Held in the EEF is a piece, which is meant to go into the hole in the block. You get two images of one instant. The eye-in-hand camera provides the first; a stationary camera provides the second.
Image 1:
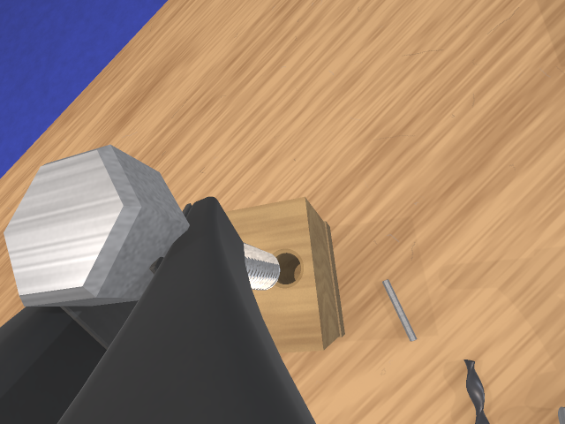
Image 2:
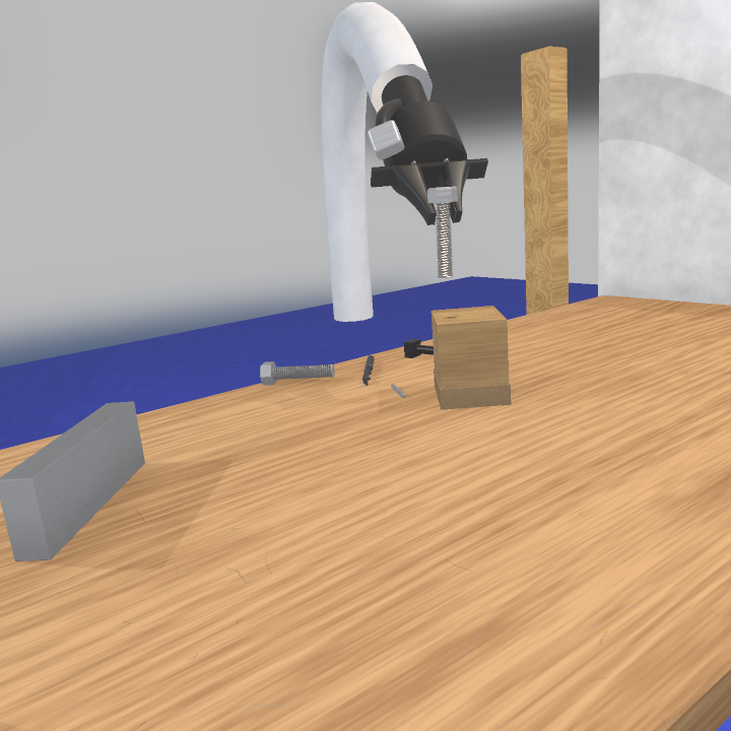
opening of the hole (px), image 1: (284, 268)
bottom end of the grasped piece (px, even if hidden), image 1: (262, 270)
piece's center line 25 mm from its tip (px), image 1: (235, 264)
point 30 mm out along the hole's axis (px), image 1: (265, 262)
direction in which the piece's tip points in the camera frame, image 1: [0.31, 0.26, 0.91]
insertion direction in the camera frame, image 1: [0.29, 0.25, 0.92]
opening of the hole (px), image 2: (449, 316)
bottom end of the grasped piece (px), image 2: (445, 277)
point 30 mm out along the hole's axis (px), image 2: (448, 286)
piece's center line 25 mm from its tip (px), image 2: (444, 251)
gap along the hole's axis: 39.0 mm
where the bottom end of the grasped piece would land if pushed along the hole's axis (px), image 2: (447, 315)
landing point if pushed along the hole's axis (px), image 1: (288, 276)
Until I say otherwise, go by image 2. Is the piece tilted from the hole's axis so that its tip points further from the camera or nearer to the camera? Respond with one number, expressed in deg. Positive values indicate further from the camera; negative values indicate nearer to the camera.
+1
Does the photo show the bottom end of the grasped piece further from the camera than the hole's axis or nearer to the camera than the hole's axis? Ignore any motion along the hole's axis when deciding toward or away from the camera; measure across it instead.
further
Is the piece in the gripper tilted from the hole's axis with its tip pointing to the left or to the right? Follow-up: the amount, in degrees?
1° left
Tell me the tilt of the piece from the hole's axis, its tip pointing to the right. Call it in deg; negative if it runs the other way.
-1
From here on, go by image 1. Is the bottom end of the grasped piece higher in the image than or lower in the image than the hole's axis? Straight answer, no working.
lower
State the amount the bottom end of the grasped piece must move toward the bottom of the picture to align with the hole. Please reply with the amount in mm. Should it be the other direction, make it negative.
-3.8
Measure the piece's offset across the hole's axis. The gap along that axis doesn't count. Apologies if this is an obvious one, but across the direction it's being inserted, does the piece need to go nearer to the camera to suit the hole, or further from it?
further
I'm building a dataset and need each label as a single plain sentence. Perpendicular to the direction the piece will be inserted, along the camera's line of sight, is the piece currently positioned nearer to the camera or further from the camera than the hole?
It is positioned nearer to the camera.
